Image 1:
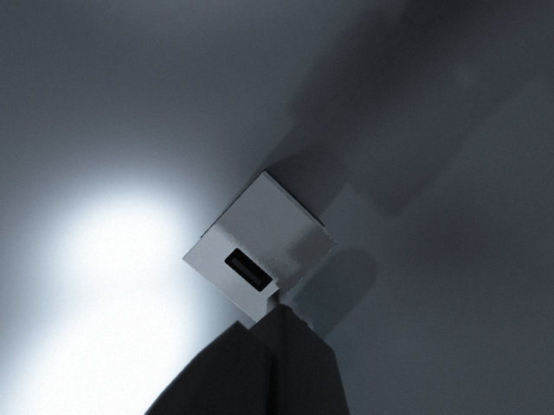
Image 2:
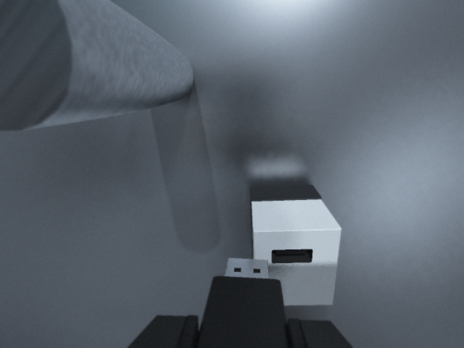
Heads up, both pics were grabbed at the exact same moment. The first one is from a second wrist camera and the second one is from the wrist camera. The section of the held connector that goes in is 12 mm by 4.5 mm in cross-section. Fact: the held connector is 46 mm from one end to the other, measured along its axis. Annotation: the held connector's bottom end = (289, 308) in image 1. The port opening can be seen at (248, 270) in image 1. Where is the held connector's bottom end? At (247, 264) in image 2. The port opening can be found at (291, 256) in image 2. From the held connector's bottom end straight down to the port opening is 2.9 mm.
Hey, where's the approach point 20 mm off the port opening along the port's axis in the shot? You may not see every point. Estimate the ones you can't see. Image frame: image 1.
(239, 309)
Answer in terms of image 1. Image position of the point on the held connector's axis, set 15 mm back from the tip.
(292, 351)
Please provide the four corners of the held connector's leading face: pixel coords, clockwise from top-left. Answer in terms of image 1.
(266, 298), (279, 287), (312, 318), (299, 328)
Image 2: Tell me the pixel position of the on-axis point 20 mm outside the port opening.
(307, 311)
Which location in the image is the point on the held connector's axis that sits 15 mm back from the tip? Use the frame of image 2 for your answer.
(245, 302)
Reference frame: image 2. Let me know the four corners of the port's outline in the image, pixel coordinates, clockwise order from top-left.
(271, 249), (312, 248), (311, 262), (271, 263)
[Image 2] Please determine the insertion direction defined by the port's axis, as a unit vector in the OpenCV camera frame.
[0.03, -0.35, 0.94]
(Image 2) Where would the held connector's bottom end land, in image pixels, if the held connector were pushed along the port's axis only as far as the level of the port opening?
(247, 258)
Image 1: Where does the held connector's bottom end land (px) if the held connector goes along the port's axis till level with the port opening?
(289, 303)
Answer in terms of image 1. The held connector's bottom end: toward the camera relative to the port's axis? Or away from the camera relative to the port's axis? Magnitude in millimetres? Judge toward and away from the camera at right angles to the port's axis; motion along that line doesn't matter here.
8.8 mm away
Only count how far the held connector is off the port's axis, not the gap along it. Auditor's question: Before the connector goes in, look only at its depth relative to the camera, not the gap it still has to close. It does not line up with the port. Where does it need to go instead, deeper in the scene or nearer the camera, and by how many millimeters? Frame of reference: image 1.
Nearer the camera, 8.8 mm
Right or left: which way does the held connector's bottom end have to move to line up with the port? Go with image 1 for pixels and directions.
Left
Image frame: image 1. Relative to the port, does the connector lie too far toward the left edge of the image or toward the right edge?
It lies too far toward the right edge.
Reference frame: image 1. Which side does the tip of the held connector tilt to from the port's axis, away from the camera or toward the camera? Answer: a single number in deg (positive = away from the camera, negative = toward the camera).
-5
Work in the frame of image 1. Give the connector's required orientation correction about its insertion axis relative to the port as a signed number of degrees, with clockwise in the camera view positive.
-3°
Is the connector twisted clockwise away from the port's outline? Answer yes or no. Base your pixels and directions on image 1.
Yes
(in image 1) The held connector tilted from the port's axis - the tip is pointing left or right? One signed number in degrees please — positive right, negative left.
1
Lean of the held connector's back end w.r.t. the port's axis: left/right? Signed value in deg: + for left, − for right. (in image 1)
1
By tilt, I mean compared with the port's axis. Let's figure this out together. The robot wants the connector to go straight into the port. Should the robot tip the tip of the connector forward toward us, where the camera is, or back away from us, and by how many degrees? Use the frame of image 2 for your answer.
Forward toward us, 5 degrees.
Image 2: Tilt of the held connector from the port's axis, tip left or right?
Right
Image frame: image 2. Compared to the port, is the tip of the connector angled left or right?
Right.
